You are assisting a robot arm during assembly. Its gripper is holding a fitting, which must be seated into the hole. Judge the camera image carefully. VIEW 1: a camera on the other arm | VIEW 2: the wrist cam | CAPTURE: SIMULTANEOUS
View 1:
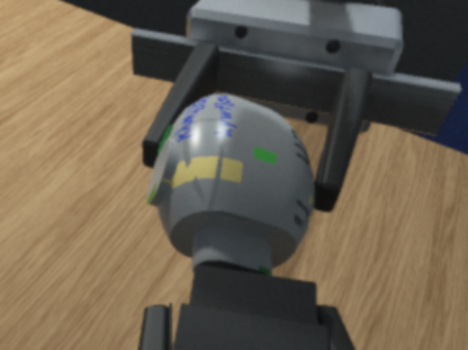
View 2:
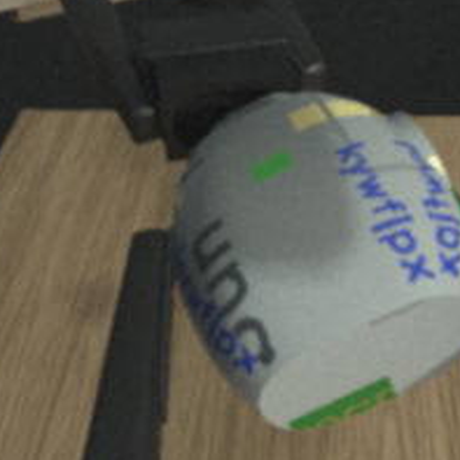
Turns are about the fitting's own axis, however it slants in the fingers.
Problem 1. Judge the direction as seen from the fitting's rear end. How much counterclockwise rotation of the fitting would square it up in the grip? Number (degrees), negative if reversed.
-22

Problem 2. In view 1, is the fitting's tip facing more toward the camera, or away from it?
toward
